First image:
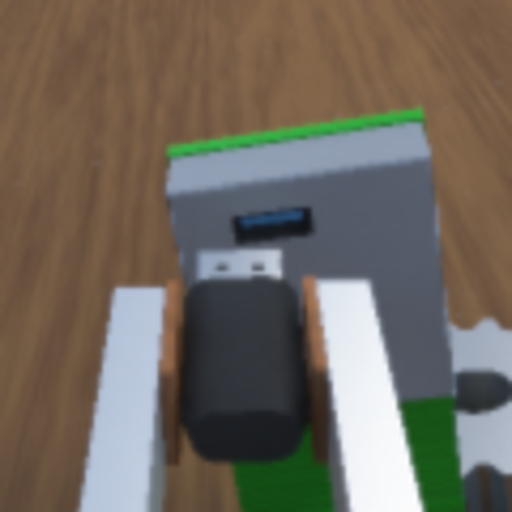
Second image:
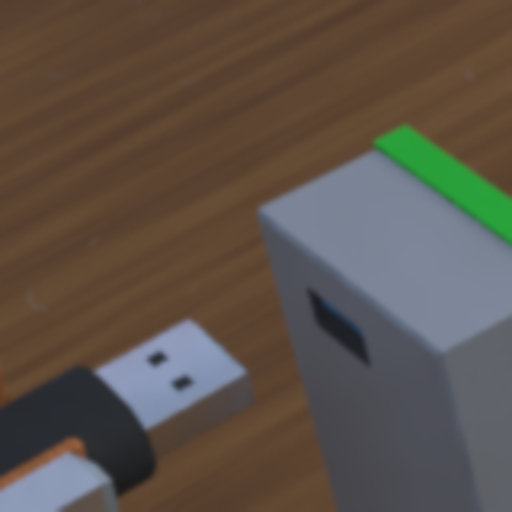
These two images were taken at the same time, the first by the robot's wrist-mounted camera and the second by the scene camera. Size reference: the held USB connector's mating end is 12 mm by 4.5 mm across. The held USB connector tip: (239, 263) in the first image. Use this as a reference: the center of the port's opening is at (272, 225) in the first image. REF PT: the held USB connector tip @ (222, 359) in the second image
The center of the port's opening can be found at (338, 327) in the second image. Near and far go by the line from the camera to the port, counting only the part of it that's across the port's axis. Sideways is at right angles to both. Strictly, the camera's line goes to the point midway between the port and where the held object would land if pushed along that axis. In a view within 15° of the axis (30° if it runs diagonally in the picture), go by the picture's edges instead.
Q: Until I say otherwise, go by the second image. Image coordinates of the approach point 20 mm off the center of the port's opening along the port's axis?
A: (164, 419)
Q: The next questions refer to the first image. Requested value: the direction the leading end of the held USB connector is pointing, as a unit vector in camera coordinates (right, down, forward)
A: [0.06, -0.46, 0.89]
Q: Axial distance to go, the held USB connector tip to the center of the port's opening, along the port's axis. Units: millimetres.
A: 11 mm
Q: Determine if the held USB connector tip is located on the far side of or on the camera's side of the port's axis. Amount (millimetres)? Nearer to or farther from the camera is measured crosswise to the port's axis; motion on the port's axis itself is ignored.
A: Far side, 1 mm
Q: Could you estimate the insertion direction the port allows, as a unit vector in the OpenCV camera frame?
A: [0.09, -0.45, 0.89]
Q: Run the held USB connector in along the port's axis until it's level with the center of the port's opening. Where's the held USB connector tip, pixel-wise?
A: (241, 231)
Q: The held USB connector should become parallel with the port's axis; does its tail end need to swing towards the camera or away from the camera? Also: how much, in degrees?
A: Towards, 1°
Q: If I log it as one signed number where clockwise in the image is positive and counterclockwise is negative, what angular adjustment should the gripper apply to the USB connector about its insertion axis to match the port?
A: -8°
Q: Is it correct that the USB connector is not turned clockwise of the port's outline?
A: No
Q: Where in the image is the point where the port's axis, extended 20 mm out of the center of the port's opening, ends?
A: (273, 286)
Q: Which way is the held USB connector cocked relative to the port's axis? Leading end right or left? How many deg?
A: Left, 2°
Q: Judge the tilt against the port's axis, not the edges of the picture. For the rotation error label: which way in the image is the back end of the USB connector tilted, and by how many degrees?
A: Right, 2°
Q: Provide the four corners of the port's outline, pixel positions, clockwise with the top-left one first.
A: (230, 217), (310, 205), (315, 234), (235, 245)
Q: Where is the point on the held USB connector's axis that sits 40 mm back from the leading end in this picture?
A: (244, 418)
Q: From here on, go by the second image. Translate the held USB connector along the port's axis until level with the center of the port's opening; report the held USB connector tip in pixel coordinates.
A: (317, 310)
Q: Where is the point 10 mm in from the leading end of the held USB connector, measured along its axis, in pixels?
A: (136, 408)
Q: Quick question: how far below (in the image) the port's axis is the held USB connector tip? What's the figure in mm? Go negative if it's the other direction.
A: -3
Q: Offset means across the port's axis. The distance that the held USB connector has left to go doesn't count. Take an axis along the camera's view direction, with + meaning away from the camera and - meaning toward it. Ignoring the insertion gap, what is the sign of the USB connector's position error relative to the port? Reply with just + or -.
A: +
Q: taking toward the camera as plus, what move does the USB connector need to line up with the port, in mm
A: +4 mm
